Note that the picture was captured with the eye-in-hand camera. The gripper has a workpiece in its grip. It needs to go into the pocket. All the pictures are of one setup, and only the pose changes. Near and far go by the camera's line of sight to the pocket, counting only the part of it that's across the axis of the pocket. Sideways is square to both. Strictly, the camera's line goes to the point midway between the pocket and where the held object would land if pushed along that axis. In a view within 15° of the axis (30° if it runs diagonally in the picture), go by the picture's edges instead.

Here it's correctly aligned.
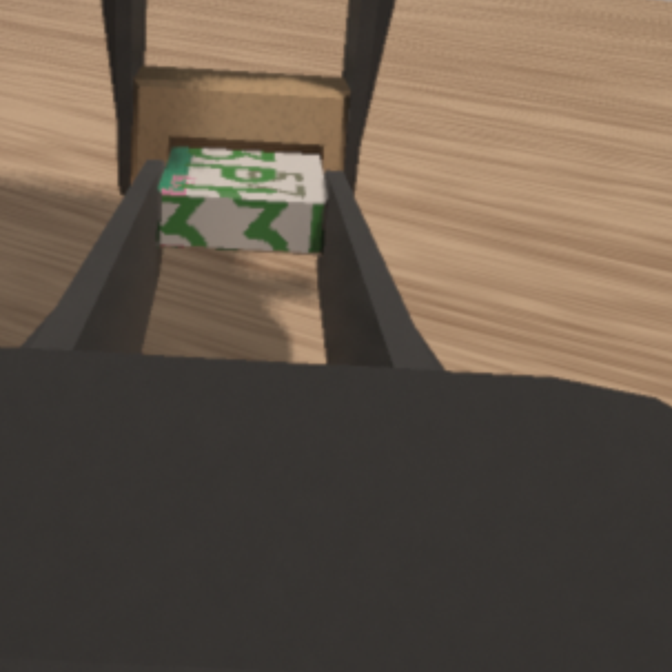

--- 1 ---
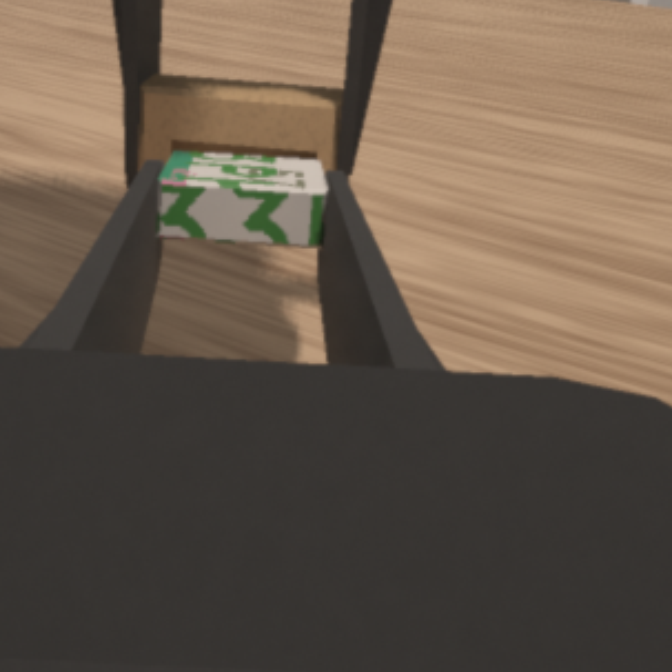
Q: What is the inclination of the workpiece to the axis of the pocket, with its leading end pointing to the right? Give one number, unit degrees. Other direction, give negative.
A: -3

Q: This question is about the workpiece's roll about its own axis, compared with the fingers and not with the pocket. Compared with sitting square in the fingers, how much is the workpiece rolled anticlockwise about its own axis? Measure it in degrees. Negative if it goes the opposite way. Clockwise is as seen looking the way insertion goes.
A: 0

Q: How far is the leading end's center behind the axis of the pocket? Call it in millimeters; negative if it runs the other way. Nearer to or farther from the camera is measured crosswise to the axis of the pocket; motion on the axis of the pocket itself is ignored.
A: -3
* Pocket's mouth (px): (242, 175)
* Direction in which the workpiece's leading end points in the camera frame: [0.00, -0.22, 0.98]
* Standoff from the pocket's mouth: 13 mm

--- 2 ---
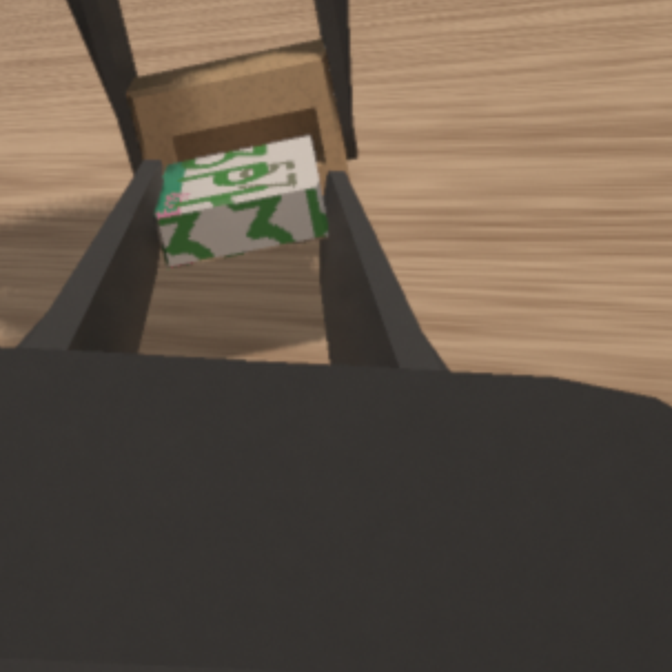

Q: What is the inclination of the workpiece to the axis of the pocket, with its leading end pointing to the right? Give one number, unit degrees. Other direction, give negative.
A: 0

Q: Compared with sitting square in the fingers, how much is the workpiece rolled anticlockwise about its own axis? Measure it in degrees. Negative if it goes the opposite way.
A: +15

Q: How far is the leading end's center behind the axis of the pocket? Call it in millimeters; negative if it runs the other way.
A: 0
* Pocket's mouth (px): (249, 150)
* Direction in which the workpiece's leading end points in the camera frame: [-0.01, -0.33, 0.94]
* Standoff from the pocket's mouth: 15 mm

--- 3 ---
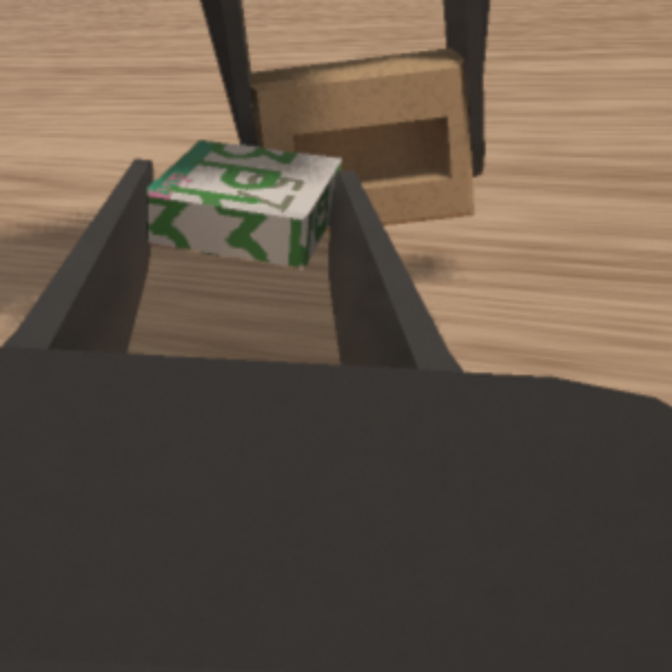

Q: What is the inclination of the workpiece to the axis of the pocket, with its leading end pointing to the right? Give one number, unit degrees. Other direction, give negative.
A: +16

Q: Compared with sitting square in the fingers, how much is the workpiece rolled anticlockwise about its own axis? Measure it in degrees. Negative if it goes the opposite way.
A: +1

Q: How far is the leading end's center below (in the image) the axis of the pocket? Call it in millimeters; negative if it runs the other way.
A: +2
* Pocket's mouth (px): (372, 156)
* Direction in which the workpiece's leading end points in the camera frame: [0.27, -0.36, 0.89]
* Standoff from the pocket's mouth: 5 mm

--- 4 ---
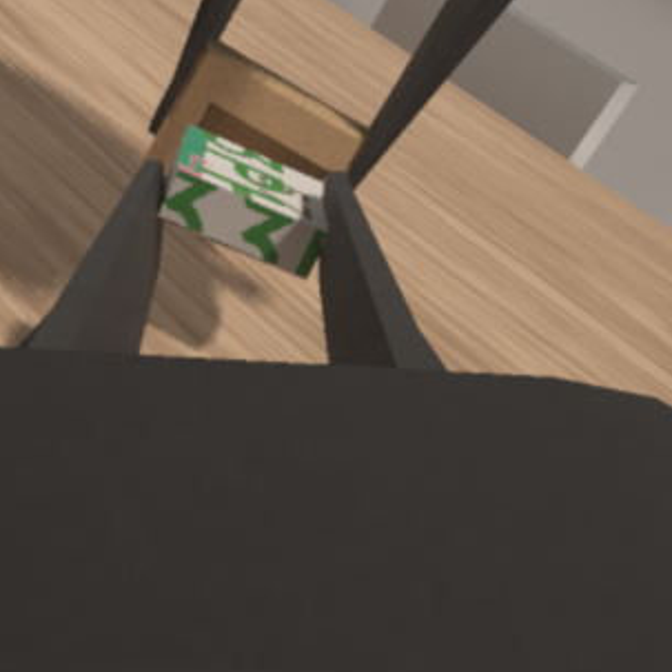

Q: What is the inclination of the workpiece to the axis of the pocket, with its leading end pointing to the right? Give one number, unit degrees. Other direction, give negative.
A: -6

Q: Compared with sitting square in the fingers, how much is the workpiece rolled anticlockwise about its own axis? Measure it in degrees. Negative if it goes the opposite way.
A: -21

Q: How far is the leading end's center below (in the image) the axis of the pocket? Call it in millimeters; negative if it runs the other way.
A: -2
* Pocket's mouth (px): (255, 160)
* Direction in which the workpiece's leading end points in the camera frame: [0.00, -0.30, 0.95]

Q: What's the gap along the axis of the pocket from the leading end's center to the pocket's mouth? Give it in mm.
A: Unclear when looking along the axis: probably 11 to 33 mm. A look from the side would settle it.

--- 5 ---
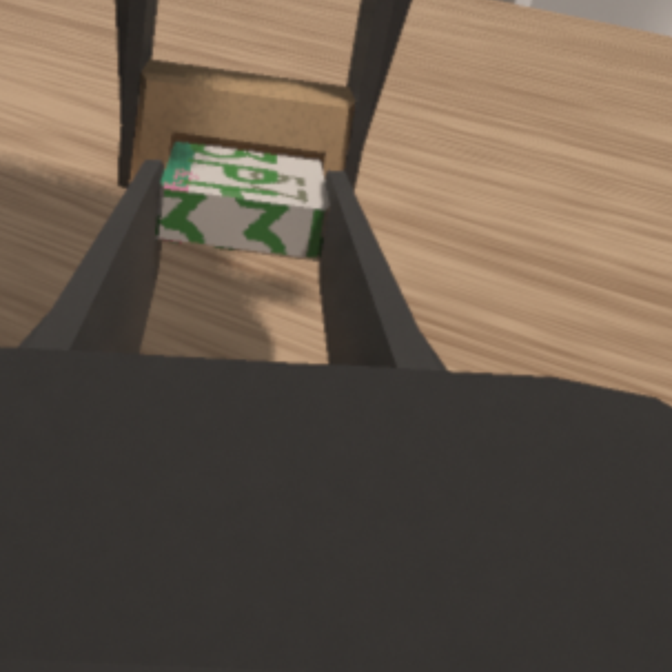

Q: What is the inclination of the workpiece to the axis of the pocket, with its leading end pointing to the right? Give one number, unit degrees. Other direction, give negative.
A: 0

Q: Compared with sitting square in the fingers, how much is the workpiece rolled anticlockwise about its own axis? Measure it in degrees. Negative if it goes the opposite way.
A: -5

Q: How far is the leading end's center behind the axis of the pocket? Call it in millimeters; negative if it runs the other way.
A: 0
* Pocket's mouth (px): (244, 172)
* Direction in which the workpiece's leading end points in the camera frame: [0.00, -0.30, 0.95]
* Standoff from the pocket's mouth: 4 mm
